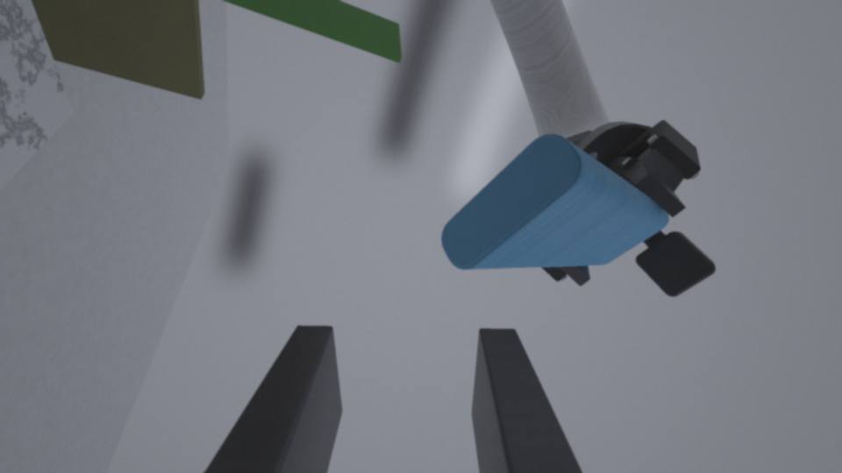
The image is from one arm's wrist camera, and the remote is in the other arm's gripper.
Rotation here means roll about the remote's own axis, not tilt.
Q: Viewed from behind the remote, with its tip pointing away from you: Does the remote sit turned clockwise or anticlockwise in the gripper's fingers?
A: anticlockwise
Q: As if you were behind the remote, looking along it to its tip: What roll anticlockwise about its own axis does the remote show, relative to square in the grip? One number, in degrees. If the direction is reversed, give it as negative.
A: 4
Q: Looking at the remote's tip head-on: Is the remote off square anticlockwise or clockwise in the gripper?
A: clockwise
